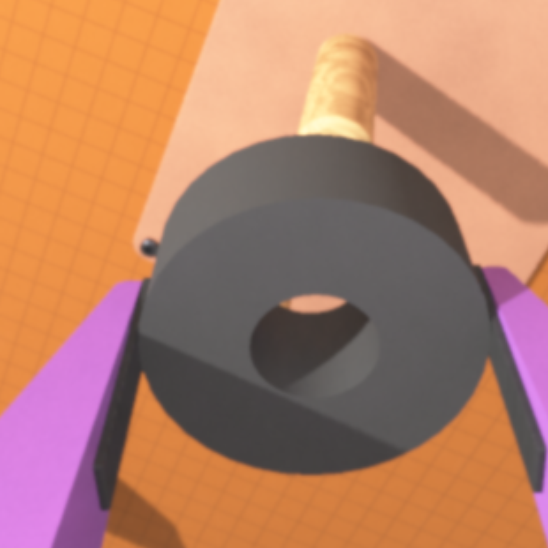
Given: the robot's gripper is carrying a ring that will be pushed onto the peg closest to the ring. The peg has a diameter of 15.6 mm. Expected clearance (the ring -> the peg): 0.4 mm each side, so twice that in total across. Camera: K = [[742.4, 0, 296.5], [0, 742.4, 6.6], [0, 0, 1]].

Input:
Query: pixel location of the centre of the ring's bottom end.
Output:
(311, 266)

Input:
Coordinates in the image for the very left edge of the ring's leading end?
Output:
(158, 252)

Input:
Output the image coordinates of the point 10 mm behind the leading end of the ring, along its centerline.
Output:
(313, 317)

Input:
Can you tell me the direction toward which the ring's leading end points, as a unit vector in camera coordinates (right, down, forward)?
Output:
[-0.01, -0.34, 0.94]

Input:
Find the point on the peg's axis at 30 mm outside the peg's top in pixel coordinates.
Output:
(318, 253)

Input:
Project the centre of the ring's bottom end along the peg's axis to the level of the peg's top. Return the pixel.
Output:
(333, 130)

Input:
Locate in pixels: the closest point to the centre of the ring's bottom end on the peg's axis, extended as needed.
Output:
(311, 298)

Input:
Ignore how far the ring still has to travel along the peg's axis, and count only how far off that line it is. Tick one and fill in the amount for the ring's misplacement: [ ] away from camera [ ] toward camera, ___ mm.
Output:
Toward camera, 5.6 mm

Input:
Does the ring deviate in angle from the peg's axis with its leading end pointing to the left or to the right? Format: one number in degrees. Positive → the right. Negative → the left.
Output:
-7.8
